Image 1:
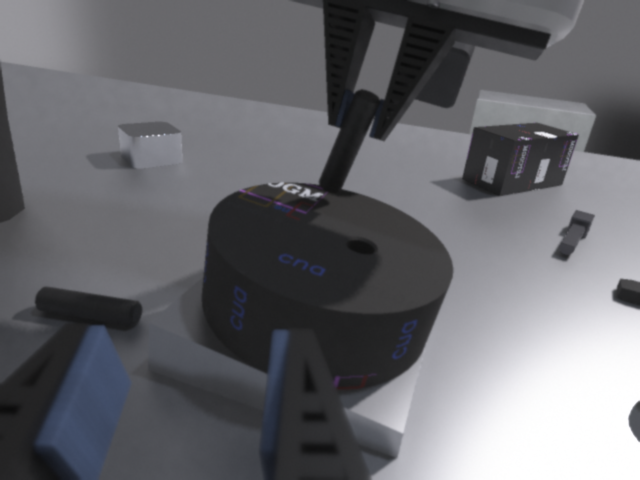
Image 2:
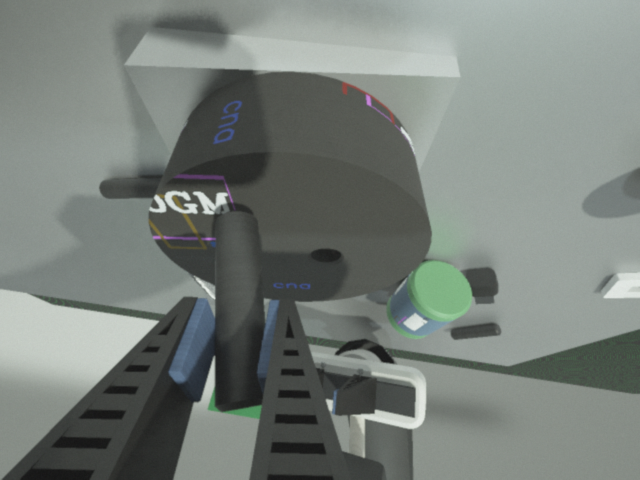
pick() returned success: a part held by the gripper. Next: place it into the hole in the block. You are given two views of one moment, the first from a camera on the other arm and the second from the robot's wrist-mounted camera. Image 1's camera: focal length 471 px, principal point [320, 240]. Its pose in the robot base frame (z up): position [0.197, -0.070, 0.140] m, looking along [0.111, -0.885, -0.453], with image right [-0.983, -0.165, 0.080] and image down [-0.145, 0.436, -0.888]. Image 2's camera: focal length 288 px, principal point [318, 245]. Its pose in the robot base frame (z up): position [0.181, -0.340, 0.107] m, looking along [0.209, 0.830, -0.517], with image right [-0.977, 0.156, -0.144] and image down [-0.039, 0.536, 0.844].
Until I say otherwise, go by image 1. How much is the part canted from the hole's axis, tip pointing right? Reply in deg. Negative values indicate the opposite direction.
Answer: -10
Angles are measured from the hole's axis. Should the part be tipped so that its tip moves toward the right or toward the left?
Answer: Its tip should move toward the right.
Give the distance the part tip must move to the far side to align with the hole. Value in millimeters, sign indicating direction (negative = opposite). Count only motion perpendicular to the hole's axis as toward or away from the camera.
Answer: -36.6
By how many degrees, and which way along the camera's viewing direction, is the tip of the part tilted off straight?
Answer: 5° away from the camera
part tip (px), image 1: [329, 187]
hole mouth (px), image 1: [361, 245]
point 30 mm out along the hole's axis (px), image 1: [380, 178]
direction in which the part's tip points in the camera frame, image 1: [-0.34, 0.76, 0.56]
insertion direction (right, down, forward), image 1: [-0.20, 0.85, 0.48]
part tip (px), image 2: [237, 219]
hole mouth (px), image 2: [325, 257]
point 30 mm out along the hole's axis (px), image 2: [325, 335]
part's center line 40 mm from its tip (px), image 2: [242, 369]
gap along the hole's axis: 6.1 mm
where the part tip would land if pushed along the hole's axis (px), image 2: [240, 203]
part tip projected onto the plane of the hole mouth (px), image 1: [326, 199]
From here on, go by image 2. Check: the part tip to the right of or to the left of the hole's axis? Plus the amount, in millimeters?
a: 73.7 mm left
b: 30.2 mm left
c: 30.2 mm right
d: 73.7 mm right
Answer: b
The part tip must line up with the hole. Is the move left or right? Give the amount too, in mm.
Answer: right, 30.2 mm
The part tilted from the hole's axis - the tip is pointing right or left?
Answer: left
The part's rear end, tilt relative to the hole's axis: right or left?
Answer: right
